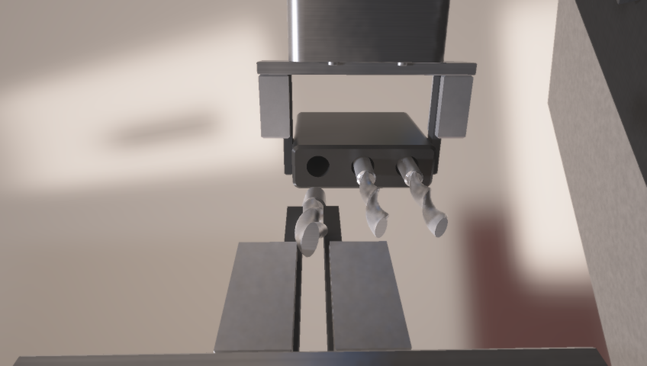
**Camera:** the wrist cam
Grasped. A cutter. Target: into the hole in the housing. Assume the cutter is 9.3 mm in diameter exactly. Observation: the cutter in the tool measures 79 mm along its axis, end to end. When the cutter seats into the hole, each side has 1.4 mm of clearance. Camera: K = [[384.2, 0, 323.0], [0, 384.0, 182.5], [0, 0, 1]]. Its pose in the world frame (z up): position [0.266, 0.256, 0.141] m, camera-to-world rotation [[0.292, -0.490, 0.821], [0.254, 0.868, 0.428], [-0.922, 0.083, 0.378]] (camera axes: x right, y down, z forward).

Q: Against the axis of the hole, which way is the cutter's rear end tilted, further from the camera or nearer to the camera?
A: Nearer
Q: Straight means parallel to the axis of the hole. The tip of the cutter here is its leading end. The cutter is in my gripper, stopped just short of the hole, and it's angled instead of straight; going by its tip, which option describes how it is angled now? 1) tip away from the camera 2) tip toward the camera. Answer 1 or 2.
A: 1
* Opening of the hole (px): (318, 166)
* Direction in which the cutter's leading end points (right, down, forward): [0.00, -0.10, 0.99]
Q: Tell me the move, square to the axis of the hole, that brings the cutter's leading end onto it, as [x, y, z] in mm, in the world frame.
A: [0.7, -1.7, -2.0]
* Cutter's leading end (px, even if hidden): (315, 196)
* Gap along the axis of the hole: 29.1 mm
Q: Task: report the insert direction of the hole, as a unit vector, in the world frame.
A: [0.94, 0.00, 0.33]
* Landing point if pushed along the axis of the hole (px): (315, 170)
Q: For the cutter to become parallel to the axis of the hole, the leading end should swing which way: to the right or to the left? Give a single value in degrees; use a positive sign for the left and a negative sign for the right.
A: 1
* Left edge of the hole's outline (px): (306, 166)
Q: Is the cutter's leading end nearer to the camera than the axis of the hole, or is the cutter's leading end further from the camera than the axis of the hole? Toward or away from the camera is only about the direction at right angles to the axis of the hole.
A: Further
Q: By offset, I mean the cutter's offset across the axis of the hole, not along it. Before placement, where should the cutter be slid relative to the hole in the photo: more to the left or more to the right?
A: It should be slid more to the right.
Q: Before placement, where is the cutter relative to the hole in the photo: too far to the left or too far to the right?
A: It's too far to the left.
